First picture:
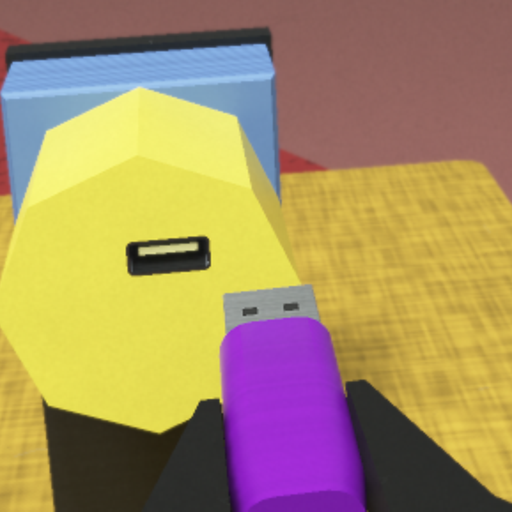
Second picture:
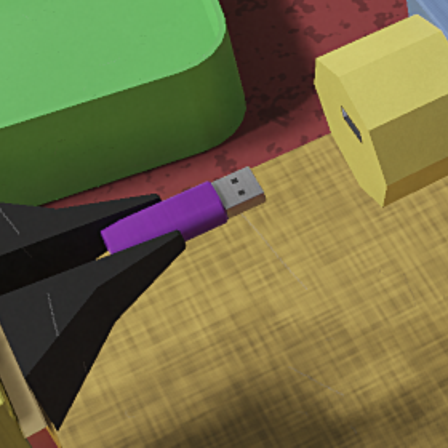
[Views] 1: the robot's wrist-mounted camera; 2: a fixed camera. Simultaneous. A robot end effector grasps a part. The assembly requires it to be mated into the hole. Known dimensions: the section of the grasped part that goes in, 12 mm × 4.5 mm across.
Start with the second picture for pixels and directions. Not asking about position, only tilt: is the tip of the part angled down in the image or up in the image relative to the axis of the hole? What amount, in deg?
Down, 1°
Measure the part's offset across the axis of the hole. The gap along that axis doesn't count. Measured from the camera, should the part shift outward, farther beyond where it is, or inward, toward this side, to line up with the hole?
Outward
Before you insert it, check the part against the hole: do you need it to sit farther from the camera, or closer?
Farther
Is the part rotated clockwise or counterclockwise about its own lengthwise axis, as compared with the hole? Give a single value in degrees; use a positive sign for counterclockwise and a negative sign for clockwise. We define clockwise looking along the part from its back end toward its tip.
2
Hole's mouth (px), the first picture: (168, 256)
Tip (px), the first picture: (268, 303)
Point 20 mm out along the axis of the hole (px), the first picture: (170, 317)
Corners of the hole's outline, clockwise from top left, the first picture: (128, 245), (206, 238), (208, 266), (131, 273)
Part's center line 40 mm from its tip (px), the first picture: (298, 500)
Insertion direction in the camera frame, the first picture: [-0.11, -0.24, 0.96]
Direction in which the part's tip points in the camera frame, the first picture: [-0.09, -0.24, 0.97]
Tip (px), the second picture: (257, 183)
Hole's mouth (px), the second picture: (351, 125)
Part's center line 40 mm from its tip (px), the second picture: (124, 243)
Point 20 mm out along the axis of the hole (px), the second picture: (291, 152)
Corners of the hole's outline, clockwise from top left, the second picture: (341, 106), (359, 132), (362, 143), (343, 117)
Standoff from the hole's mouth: 35.3 mm
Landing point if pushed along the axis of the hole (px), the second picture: (367, 132)
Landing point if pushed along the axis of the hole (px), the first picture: (247, 196)
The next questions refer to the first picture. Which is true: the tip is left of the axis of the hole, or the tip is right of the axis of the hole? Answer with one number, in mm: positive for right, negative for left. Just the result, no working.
13.8
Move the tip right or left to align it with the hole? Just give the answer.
Left
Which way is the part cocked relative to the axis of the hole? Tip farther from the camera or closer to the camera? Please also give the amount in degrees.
0°
